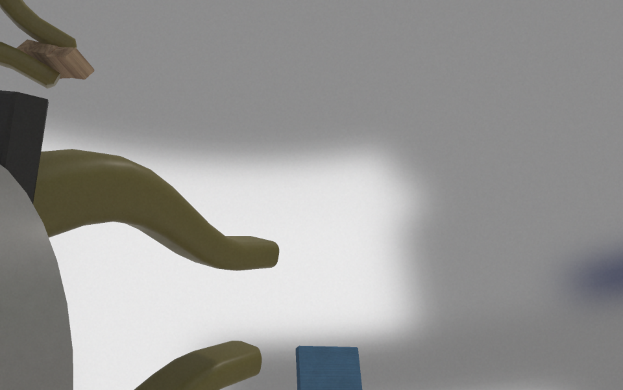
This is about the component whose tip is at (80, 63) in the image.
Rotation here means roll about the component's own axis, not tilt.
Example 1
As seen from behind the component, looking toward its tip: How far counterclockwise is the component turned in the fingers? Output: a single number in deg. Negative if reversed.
16
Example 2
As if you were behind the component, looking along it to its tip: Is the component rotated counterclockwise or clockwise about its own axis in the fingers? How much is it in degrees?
Counterclockwise, 16°
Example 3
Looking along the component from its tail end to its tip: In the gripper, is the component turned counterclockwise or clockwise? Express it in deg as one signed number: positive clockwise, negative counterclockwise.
-16
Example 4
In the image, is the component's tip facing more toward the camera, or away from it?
Toward
